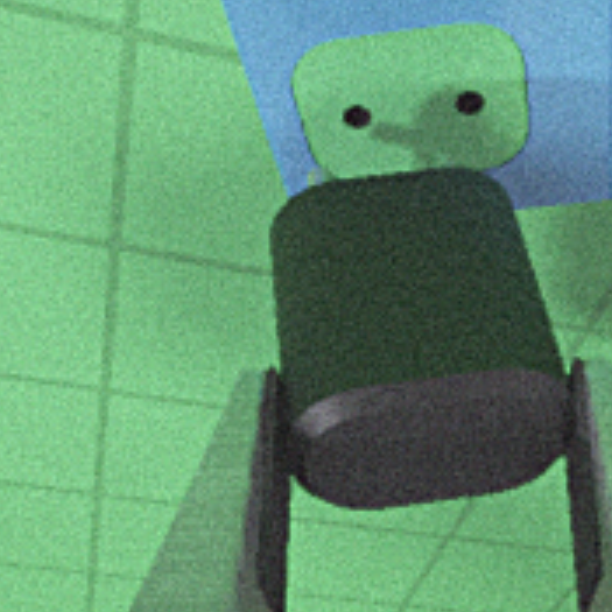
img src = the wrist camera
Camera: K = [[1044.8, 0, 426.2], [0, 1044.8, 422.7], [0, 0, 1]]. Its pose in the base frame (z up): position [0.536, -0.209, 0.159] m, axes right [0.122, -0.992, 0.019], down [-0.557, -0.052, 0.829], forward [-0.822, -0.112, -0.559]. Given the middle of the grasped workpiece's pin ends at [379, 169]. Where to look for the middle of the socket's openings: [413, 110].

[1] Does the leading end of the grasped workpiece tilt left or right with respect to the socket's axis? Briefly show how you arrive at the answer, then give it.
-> Leading end at [379, 169]
50 mm back along its center line: [426, 404]
If it were straight, that would be at [377, 430]
The difference has a component of 48.7 px right
At about 7.62 px/mm, that's 48.7 / 7.62 = 6.4 mm
Its rear end leans asin(6.4 / 50) = 7° that way, so its leading end points left
Final answer: Left
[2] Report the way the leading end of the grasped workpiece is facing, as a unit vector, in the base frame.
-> [-0.11, 0.12, -0.99]
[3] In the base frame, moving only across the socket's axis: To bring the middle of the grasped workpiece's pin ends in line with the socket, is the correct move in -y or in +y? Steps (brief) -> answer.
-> Move right ≈ 5.5 mm, along [0.10, -0.99, 0.00]
Move away from the camera ≈ -0.8 mm, along [-0.99, -0.10, 0.00]
y: 5.5 × -0.99 + -0.8 × -0.1 = -5.4 mm
Final answer: -y
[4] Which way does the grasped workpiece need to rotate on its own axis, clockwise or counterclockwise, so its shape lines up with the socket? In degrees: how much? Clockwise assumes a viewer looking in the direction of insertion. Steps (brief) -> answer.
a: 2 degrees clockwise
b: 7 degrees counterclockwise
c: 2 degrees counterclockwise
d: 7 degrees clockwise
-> Across its leading end, its midline runs from [307, 177] to [451, 160]
Matched to the socket, that would run from [308, 184] to [450, 153]
So it's rolled about 7° clockwise
Final answer: b
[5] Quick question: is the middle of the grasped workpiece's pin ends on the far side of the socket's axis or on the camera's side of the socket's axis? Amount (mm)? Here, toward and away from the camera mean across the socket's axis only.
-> Far side, 0.8 mm
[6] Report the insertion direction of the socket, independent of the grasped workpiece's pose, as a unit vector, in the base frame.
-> [0.00, 0.00, -1.00]
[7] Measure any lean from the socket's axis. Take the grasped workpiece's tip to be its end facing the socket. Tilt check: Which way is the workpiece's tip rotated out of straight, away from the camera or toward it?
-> The tip is rotated 6° away from the camera.
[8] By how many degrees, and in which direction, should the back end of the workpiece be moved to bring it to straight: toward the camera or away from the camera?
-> 6°, away from the camera
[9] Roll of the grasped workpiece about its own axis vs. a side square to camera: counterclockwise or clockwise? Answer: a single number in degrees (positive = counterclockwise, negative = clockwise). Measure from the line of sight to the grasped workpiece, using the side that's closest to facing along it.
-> -5
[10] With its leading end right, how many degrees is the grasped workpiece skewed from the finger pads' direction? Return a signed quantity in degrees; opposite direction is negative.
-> -8
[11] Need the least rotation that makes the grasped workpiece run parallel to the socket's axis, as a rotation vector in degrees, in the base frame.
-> [-7, -6, 0]
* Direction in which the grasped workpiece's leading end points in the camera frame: [-0.15, -0.76, 0.63]
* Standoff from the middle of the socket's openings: 13.3 mm
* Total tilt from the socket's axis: 9 degrees
